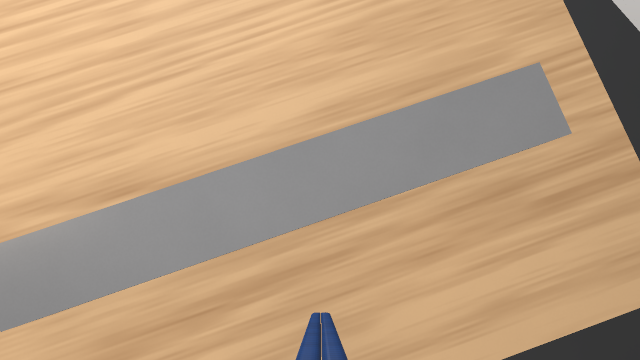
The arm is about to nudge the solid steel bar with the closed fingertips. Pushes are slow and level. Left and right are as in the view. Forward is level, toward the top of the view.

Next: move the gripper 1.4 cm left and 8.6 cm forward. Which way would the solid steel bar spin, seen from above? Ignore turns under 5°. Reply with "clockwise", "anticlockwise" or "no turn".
anticlockwise

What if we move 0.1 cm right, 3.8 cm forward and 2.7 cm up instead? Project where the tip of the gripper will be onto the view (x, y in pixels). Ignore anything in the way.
[324, 218]

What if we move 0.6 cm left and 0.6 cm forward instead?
[306, 302]

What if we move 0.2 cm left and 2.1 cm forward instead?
[315, 262]

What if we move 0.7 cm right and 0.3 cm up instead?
[340, 321]
